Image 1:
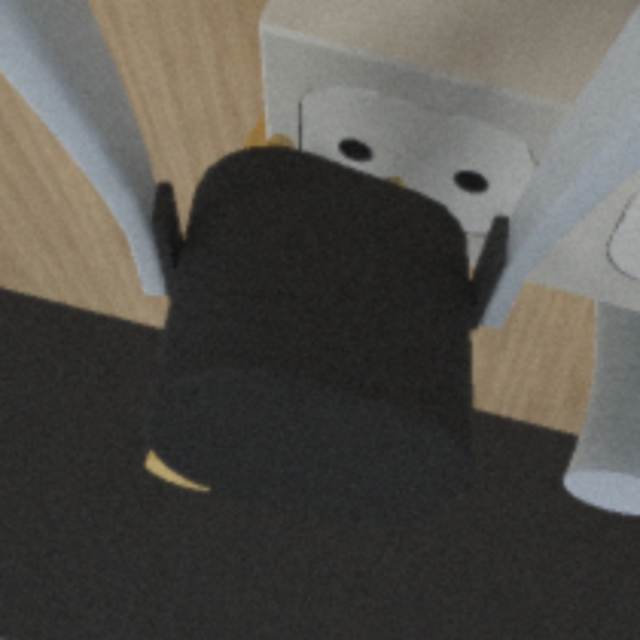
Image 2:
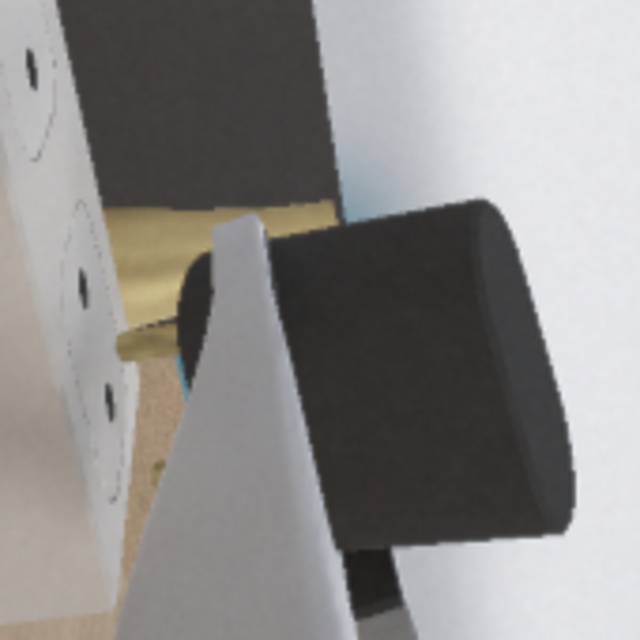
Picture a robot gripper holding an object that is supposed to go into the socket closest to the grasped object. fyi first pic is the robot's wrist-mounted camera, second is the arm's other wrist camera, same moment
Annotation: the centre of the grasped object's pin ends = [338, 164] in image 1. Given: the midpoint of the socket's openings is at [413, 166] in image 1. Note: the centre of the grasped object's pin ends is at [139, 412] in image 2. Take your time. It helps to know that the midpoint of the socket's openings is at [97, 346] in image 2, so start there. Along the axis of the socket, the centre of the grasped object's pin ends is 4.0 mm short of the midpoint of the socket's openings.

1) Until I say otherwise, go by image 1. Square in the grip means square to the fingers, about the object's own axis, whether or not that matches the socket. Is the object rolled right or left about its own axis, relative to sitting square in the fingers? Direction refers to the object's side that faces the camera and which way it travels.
right
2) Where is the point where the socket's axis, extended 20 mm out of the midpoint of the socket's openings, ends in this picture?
[378, 272]
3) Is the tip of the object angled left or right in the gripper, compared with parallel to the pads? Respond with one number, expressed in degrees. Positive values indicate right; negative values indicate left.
0
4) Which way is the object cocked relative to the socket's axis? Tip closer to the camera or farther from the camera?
farther
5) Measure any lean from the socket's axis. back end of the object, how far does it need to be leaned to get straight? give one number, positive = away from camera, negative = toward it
+19°
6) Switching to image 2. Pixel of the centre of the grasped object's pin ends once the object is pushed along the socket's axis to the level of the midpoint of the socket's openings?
[111, 415]
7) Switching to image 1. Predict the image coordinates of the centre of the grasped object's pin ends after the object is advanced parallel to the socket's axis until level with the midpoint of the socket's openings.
[345, 144]
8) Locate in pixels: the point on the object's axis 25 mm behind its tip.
[328, 277]
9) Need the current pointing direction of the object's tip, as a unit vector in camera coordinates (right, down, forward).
[0.03, -0.77, 0.64]
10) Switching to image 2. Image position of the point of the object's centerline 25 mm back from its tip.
[298, 391]
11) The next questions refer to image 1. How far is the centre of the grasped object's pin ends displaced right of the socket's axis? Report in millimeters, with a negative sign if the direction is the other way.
-11.2
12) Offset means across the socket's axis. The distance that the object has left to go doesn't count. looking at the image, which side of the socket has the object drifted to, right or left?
left
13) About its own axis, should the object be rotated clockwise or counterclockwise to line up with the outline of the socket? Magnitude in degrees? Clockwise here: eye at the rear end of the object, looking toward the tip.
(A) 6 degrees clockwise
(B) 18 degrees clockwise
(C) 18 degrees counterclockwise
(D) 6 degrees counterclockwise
C
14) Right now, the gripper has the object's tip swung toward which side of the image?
Left
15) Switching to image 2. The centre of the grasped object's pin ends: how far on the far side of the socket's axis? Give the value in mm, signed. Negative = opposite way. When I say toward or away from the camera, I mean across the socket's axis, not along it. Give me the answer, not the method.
5.8
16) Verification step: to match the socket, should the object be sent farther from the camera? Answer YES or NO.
NO
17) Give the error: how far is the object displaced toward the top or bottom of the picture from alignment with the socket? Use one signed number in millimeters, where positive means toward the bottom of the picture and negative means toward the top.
+9.6 mm
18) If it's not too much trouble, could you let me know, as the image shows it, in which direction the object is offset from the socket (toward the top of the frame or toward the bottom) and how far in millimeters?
Toward the bottom of the frame, 9.6 mm
